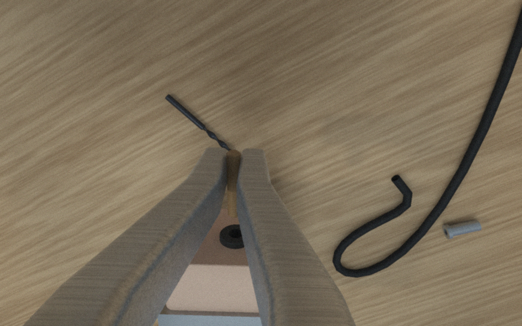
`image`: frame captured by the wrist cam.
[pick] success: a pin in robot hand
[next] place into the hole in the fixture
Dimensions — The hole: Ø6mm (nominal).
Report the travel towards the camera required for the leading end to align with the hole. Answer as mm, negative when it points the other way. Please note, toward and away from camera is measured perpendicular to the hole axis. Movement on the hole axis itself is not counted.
1.8
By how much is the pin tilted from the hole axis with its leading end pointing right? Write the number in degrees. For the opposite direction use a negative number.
0
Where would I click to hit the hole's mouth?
[235, 233]
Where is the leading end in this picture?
[234, 215]
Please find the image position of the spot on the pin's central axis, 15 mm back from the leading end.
[233, 182]
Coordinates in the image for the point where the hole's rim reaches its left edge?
[228, 233]
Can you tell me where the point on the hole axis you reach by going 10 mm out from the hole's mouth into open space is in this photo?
[235, 212]
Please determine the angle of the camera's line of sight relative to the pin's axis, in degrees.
56
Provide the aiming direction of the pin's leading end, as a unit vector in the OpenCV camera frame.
[-0.02, 0.91, 0.42]
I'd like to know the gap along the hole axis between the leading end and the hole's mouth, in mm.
7.6
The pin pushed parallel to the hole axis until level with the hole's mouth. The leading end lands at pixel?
[234, 230]
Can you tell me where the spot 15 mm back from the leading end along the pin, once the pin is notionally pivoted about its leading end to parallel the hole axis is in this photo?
[234, 182]
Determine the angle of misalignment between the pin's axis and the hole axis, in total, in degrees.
0
